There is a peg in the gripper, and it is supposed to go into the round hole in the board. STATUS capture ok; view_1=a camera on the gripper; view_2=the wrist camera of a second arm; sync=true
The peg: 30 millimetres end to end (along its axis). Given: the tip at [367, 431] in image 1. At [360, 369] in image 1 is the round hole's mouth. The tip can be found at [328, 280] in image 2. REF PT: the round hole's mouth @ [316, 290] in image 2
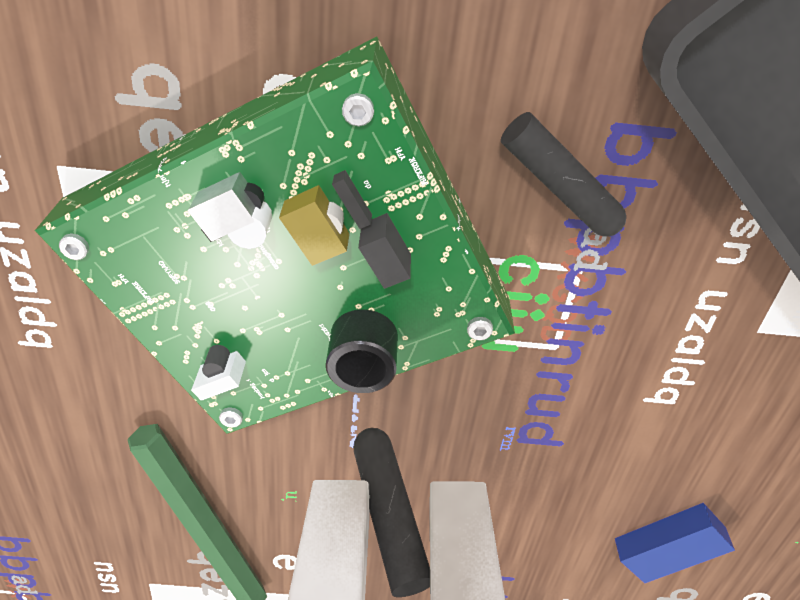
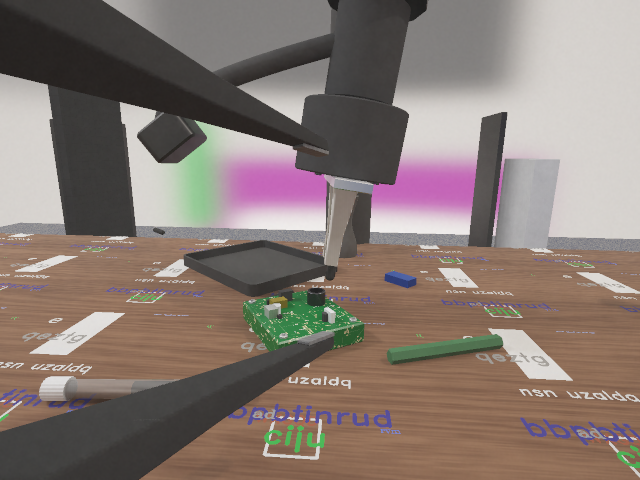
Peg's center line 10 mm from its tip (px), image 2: [331, 267]
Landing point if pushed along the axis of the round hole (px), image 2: [328, 289]

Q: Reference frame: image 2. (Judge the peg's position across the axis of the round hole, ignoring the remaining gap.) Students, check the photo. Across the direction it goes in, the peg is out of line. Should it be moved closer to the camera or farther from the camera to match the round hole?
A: Closer

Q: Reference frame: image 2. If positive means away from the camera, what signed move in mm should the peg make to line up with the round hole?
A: -2 mm
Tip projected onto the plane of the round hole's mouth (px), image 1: [370, 403]

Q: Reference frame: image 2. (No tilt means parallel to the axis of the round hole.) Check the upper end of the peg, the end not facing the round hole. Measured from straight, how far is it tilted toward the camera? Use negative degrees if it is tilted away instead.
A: -18°
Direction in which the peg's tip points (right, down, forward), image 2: [-0.21, 0.97, -0.09]
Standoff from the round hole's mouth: 7 mm
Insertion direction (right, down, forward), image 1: [0.03, -0.61, 0.79]
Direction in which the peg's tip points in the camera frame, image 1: [-0.27, -0.73, 0.62]
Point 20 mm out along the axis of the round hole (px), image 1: [352, 450]

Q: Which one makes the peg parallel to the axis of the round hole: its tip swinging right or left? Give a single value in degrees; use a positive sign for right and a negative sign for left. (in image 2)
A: 11

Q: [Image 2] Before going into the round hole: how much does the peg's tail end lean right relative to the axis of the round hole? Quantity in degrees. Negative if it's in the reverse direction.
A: 11

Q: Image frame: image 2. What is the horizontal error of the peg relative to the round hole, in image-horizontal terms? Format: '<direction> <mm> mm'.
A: right 9 mm

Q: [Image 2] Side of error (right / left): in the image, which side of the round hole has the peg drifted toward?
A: Right

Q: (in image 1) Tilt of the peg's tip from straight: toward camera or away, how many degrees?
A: Toward, 11°

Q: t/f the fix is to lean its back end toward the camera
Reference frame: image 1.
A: true
